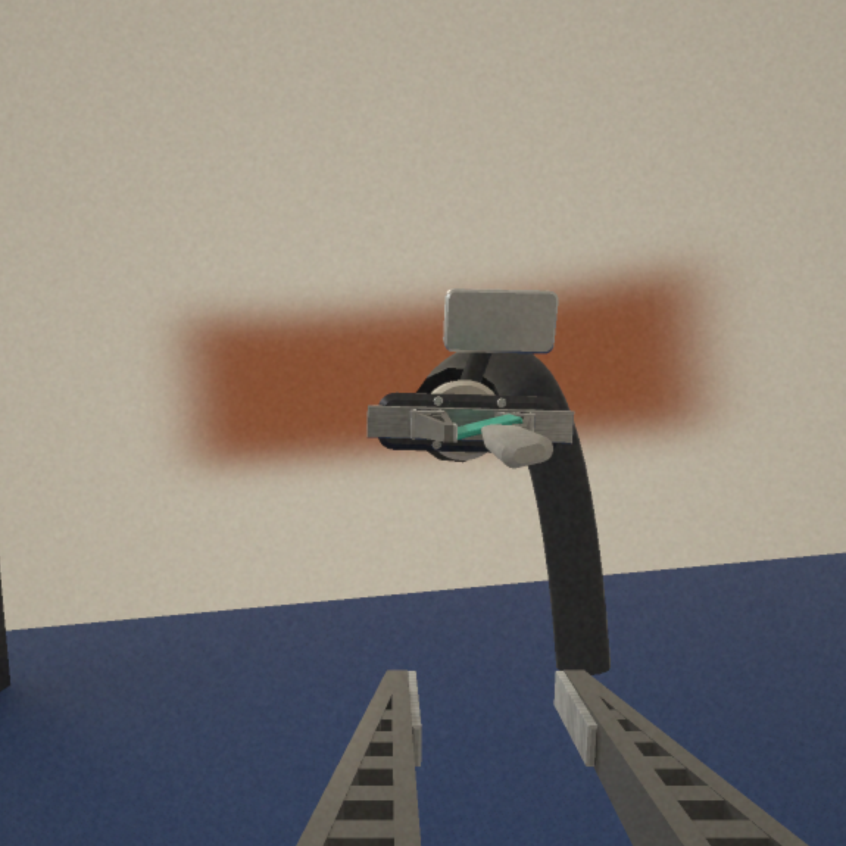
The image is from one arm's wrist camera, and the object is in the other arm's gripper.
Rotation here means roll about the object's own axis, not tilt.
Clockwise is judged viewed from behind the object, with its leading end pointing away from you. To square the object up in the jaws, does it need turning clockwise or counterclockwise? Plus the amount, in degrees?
16° counterclockwise
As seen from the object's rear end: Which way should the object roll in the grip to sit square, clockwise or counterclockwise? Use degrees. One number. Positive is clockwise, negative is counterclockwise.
-16
